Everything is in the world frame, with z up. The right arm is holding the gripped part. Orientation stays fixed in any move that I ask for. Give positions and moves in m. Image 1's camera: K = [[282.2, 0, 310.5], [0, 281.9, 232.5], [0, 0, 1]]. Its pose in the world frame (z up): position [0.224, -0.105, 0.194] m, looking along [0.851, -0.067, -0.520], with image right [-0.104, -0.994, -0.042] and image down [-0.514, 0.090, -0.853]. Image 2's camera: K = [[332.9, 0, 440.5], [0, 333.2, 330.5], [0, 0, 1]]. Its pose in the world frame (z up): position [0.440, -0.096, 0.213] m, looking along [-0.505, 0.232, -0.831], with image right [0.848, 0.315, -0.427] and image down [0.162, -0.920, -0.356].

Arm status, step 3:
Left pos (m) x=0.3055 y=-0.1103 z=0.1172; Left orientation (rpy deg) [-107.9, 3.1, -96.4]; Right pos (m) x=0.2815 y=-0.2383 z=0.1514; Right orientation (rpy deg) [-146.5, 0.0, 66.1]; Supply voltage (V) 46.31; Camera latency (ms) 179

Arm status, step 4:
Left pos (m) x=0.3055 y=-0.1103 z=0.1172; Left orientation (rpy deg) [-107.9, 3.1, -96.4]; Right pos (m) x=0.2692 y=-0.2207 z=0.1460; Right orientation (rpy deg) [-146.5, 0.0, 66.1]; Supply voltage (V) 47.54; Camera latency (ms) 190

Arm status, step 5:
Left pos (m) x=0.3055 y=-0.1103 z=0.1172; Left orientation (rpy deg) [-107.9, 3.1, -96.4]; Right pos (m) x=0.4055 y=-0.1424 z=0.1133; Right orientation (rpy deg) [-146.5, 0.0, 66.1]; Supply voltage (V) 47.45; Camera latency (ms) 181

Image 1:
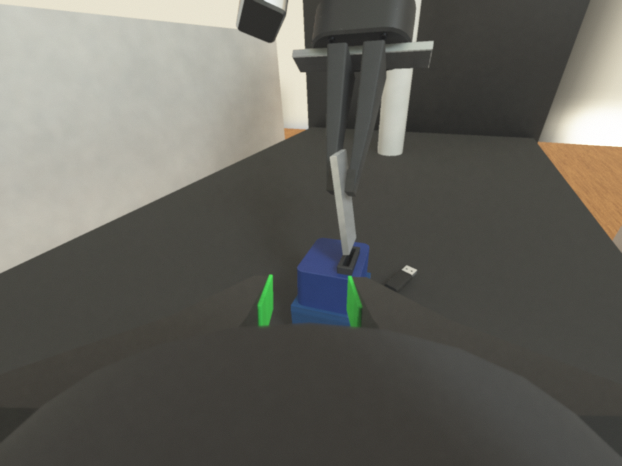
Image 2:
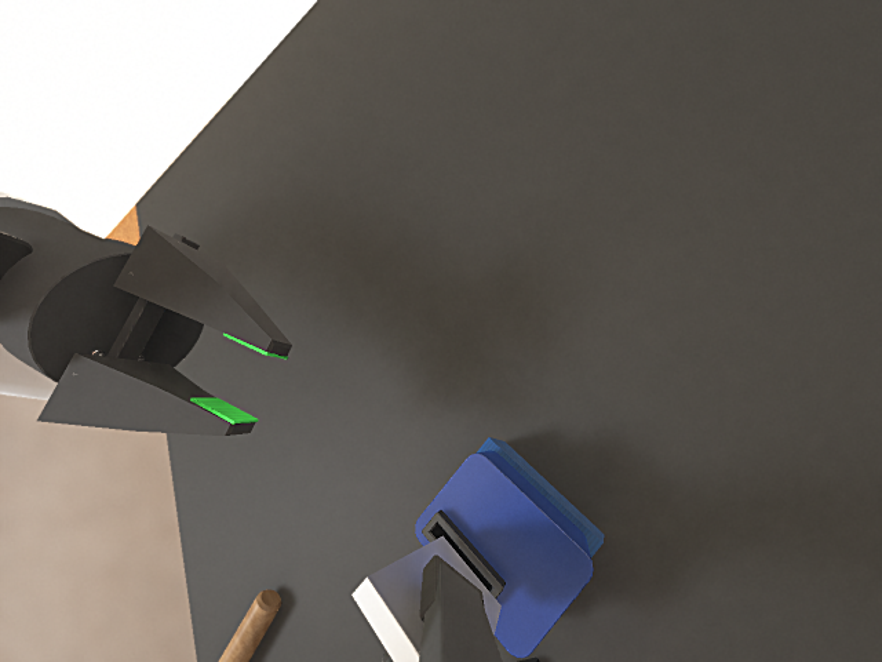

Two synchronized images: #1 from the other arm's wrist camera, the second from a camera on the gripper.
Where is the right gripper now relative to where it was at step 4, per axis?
x=0.1363 y=0.0783 z=-0.0327

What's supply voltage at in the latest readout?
47.45 V
